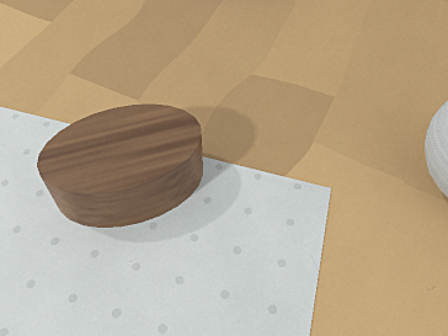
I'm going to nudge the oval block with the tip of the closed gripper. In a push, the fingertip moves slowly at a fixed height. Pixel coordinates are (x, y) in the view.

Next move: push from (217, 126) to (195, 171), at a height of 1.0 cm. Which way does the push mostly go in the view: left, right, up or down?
down

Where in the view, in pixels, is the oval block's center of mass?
(126, 164)

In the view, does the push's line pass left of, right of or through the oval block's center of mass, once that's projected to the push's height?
Right of it

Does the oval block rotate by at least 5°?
Yes.
